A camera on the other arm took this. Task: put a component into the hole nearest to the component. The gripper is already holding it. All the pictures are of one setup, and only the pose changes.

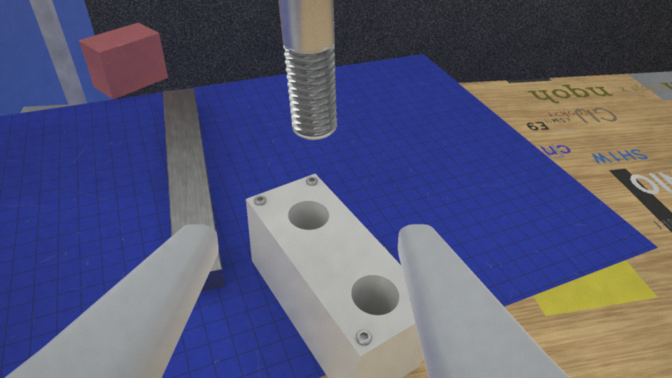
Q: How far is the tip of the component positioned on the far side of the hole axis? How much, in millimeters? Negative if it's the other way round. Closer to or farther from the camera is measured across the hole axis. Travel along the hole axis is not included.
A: +1.2
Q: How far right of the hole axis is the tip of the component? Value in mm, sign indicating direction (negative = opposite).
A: +1.6
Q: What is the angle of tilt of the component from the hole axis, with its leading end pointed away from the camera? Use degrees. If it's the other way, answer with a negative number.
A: +2
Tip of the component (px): [314, 127]
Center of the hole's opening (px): [308, 214]
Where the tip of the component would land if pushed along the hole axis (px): [311, 213]

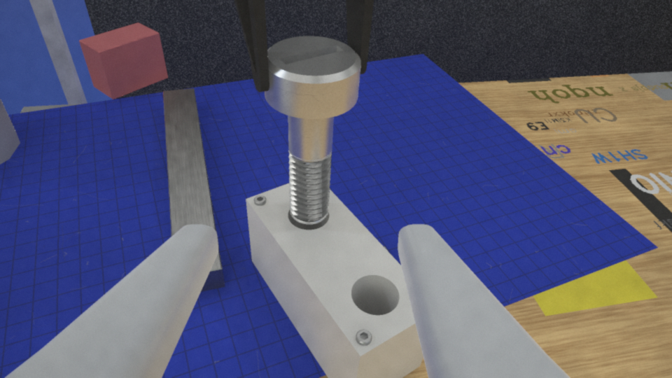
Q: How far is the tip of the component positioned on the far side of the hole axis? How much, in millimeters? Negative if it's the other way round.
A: +0.2
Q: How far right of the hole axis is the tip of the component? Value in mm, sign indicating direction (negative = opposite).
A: +0.2
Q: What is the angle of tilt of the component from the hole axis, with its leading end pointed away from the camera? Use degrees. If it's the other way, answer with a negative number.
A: 0
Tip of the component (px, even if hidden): [309, 211]
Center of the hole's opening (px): [308, 214]
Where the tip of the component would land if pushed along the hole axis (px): [309, 214]

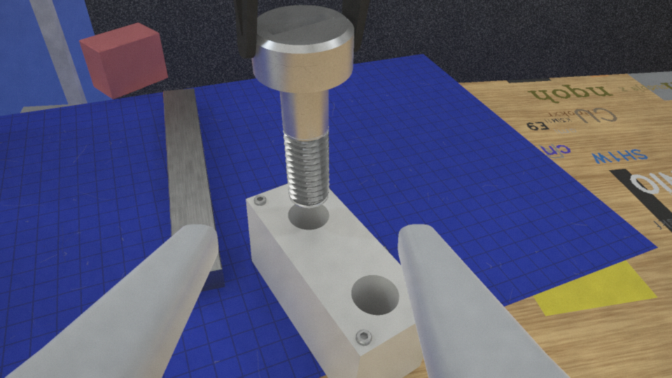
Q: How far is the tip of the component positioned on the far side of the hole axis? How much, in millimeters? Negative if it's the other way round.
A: -2.5
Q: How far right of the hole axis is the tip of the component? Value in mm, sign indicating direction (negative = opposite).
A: -0.1
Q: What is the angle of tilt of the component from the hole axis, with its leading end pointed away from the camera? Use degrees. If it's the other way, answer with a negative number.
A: +1
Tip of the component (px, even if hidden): [308, 194]
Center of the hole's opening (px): [308, 214]
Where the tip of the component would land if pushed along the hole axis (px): [308, 218]

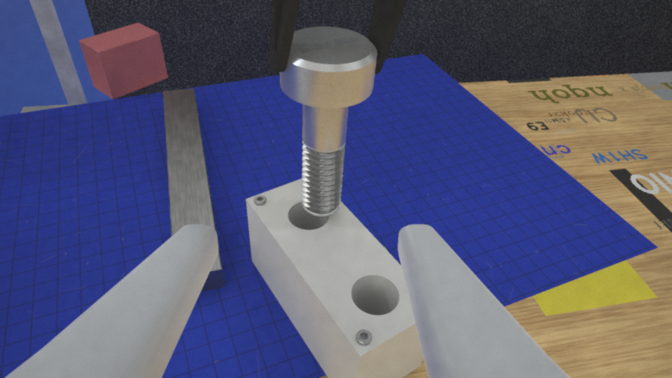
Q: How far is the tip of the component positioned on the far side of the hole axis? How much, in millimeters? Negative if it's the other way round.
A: +2.9
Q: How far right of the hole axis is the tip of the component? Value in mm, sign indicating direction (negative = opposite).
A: +6.0
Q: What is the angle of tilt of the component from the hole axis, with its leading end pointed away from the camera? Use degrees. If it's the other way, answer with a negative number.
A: 0
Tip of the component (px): [321, 203]
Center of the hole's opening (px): [308, 214]
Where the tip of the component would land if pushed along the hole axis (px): [320, 211]

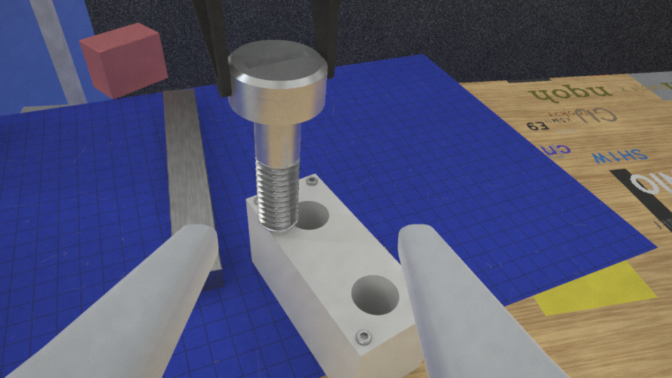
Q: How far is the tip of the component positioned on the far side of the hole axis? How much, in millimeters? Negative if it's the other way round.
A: -5.3
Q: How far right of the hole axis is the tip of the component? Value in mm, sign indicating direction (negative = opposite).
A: -15.3
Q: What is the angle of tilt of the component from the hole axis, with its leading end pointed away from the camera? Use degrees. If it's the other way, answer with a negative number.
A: 0
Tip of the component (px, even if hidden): [277, 218]
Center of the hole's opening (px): [308, 214]
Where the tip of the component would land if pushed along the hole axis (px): [278, 222]

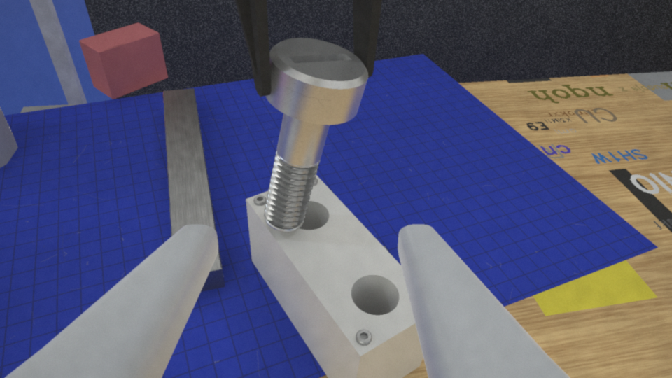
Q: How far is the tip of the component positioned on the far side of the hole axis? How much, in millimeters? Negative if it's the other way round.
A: -7.2
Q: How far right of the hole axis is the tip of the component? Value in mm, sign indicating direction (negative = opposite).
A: -12.4
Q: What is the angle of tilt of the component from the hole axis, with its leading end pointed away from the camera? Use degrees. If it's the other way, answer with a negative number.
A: -1
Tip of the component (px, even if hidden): [283, 218]
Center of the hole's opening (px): [308, 214]
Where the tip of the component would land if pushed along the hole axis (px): [283, 225]

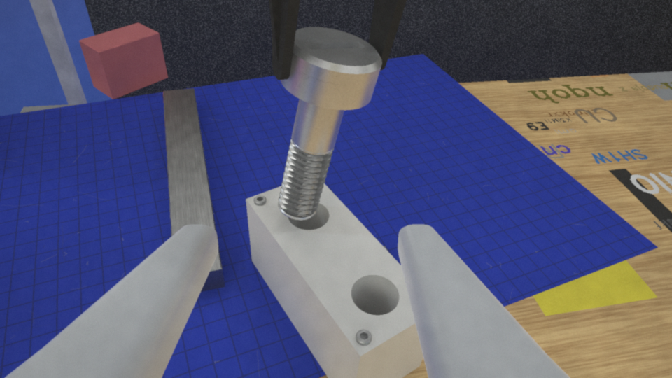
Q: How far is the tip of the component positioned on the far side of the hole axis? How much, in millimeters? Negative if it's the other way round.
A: -1.8
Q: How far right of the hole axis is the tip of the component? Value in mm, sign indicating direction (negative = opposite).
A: -5.8
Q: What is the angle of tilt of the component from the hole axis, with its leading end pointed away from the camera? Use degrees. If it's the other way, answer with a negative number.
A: -2
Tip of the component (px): [297, 207]
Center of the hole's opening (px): [308, 214]
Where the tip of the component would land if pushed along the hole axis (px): [297, 217]

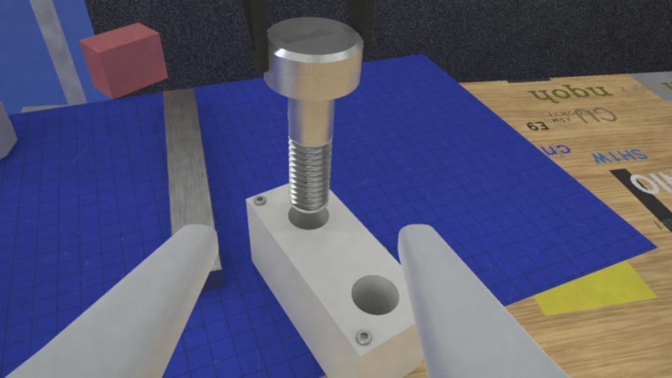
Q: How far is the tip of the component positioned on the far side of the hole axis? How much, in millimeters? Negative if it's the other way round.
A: 0.0
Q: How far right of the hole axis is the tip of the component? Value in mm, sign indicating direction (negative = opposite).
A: 0.0
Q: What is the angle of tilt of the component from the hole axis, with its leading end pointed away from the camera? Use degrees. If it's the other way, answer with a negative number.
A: 0
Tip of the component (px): [309, 200]
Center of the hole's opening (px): [308, 214]
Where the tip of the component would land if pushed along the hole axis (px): [308, 214]
